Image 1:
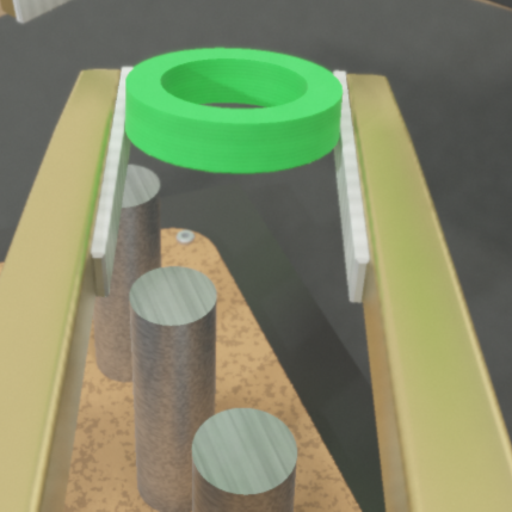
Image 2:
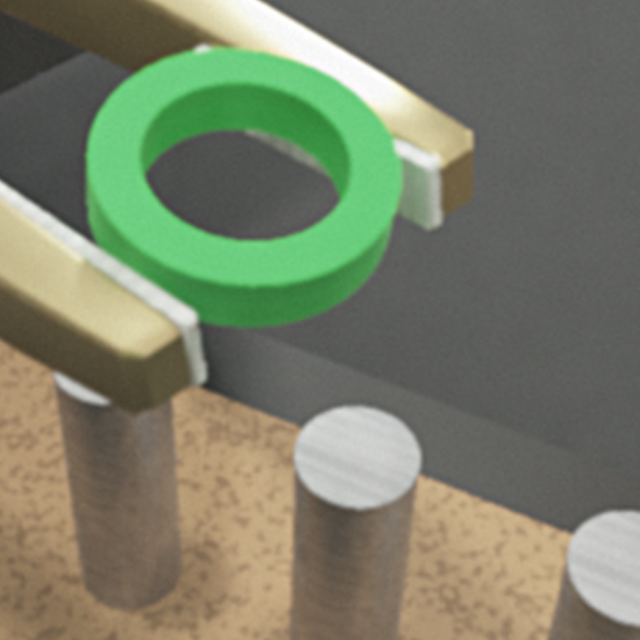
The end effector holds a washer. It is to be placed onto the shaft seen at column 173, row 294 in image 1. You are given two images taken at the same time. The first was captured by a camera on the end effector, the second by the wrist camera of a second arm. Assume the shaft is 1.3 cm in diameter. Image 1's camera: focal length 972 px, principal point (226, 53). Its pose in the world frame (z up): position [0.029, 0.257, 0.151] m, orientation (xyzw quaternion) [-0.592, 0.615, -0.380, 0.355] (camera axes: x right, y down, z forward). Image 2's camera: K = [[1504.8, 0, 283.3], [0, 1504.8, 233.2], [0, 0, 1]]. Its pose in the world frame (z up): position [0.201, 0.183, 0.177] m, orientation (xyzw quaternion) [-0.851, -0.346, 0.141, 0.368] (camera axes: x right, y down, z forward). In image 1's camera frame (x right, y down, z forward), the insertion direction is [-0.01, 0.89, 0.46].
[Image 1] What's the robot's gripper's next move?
Tilt the washer's top 9 deg toward the viewer, pivoting on its leading end. Shift the washer 8 mm to the left and 9 mm away from the viewer. Then guide it straight on.
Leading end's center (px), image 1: (232, 128)
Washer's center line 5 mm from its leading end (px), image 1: (233, 90)
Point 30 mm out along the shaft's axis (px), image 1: (170, 121)
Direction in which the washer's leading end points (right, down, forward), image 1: [-0.04, 0.95, 0.31]
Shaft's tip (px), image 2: (357, 455)
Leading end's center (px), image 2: (240, 205)
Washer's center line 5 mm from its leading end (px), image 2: (245, 167)
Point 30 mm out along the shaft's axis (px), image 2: (373, 247)
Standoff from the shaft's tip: 34 mm
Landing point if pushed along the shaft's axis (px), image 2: (242, 449)
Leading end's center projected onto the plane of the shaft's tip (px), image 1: (228, 337)
